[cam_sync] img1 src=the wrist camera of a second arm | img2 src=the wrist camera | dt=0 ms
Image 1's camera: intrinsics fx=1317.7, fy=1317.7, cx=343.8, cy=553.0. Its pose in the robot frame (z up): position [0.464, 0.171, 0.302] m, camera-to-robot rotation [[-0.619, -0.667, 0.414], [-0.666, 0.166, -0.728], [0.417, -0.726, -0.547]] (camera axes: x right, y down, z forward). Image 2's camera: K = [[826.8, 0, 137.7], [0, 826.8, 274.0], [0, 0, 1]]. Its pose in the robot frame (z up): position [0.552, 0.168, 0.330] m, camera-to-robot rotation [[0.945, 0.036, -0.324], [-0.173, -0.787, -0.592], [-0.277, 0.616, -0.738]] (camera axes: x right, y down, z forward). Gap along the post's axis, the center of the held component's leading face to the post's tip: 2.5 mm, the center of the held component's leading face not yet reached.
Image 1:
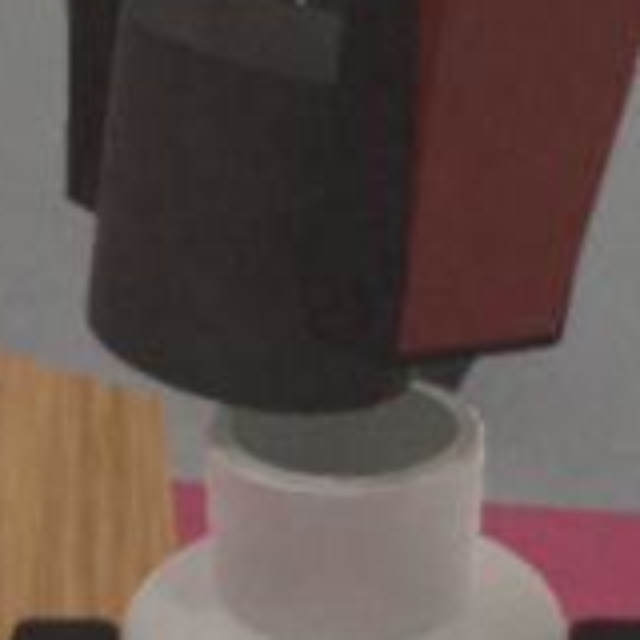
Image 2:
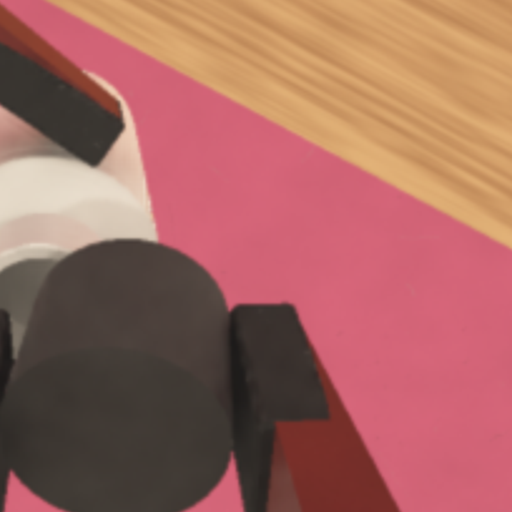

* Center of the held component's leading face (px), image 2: (131, 322)
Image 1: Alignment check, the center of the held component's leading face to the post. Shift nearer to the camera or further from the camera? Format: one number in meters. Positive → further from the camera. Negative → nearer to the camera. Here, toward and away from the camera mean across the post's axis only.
-0.0094
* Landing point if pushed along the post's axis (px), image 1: (254, 371)
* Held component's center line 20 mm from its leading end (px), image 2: (114, 434)
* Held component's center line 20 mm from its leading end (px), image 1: (306, 56)
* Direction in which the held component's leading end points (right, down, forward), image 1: [-0.21, 0.83, 0.51]
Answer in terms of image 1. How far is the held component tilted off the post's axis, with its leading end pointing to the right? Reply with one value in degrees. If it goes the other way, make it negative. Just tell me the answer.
-12
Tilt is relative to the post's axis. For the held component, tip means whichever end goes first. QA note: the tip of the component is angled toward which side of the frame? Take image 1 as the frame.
Left
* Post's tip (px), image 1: (344, 424)
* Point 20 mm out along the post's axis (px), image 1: (344, 121)
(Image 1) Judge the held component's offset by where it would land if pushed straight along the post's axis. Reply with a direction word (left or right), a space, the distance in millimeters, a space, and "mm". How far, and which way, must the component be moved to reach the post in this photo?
right 6.3 mm
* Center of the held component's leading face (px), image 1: (253, 338)
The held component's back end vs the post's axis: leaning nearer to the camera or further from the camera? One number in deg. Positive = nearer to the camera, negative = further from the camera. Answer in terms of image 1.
1
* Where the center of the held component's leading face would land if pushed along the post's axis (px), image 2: (130, 313)
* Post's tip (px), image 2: (41, 315)
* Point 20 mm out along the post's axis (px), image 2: (30, 399)
